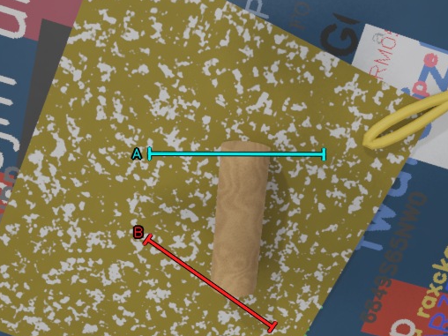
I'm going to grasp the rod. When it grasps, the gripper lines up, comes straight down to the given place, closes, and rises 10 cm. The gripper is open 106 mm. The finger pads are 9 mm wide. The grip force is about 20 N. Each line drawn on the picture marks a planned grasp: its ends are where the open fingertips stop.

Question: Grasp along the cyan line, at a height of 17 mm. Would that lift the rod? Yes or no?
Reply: Yes
